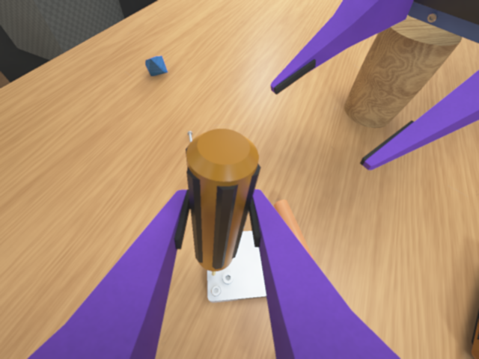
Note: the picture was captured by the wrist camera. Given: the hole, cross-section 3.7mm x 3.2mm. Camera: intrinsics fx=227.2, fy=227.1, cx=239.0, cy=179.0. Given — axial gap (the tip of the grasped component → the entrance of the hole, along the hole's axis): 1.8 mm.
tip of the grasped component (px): [213, 273]
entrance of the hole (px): [228, 277]
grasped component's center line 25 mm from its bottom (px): [214, 260]
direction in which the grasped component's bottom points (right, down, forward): [-0.11, 0.63, 0.77]
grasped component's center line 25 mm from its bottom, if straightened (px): [212, 264]
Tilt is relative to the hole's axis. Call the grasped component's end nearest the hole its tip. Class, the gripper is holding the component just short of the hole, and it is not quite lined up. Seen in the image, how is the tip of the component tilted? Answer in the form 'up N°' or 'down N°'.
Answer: down 6°
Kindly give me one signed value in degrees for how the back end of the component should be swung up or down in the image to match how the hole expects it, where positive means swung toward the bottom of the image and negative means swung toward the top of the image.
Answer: +6°
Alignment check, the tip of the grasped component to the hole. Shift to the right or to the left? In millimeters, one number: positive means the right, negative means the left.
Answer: 9.6
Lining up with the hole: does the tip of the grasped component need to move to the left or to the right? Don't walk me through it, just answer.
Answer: right
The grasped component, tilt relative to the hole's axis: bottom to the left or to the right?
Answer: left
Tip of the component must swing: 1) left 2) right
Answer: 2
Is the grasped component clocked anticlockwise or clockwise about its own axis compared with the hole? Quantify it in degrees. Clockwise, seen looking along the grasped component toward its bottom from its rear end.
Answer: Unclear from this view: somewhere between 33° clockwise and 18° anticlockwise. I'd look again from closer, or from another side.
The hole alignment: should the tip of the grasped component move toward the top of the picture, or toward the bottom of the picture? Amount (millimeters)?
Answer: 2.0 mm down
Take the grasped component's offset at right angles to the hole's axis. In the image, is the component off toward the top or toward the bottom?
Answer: Top
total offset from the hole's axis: 9.8 mm
